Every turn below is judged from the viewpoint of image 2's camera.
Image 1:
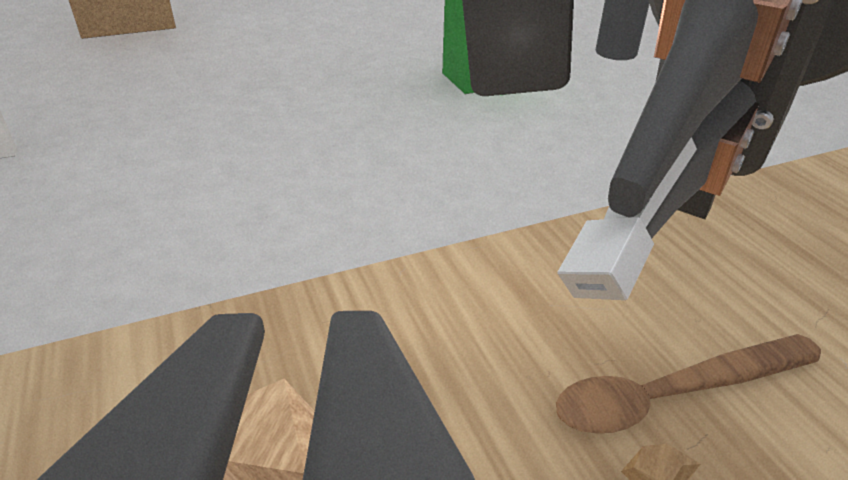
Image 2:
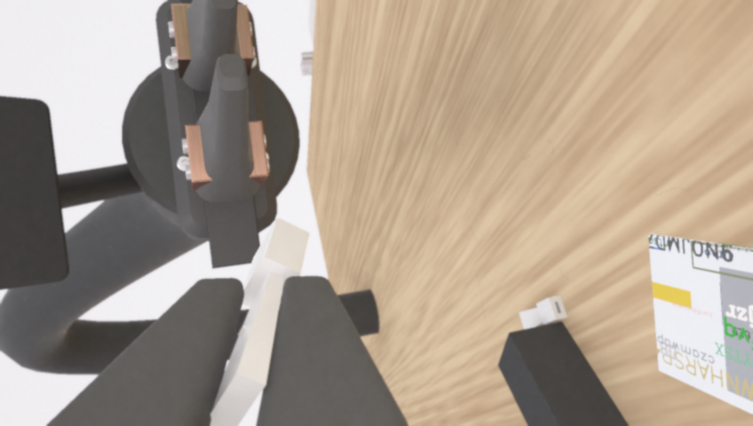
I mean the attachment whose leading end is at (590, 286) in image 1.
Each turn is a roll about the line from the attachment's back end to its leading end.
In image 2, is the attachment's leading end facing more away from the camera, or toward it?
Away
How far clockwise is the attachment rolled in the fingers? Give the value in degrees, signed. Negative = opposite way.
31
